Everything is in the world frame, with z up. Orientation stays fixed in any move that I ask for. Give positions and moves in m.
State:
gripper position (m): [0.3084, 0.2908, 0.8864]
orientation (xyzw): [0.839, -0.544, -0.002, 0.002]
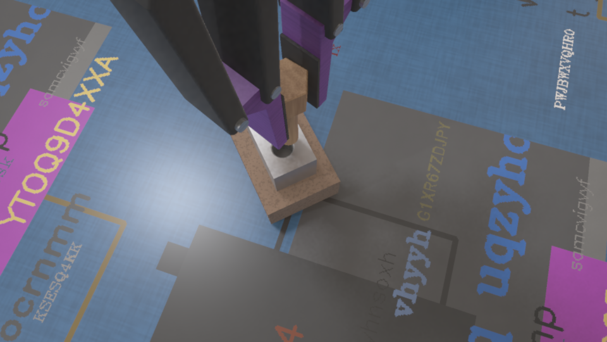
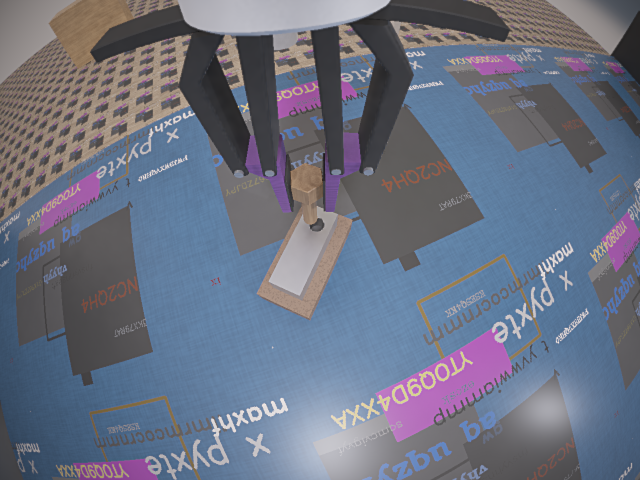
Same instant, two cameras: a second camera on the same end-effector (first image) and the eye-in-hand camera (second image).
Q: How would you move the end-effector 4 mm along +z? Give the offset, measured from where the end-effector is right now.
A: [0.0000, 0.0000, 0.0040]

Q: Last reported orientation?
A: [0.839, -0.544, -0.002, 0.002]
